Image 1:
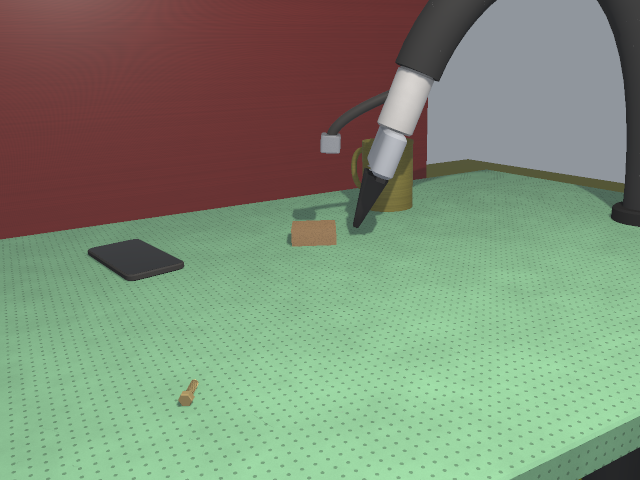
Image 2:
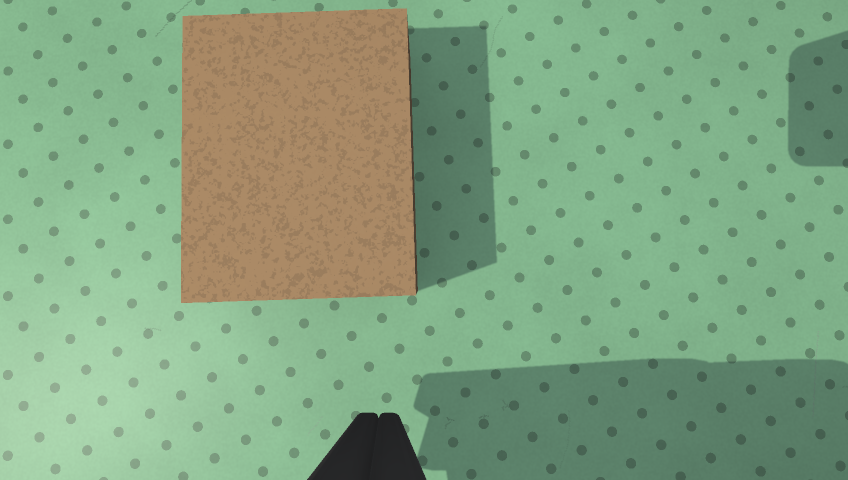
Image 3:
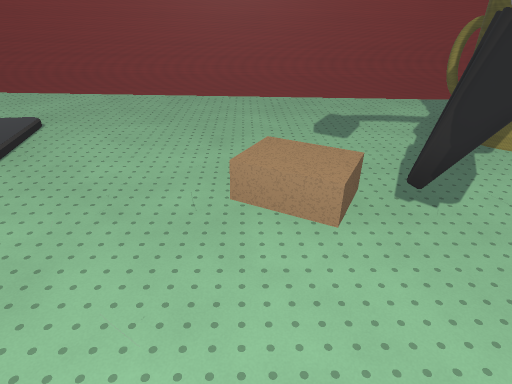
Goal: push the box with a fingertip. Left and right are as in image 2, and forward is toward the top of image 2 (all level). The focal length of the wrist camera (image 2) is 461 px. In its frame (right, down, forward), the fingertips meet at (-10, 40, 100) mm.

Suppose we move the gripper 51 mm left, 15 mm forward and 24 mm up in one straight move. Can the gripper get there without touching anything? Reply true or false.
true
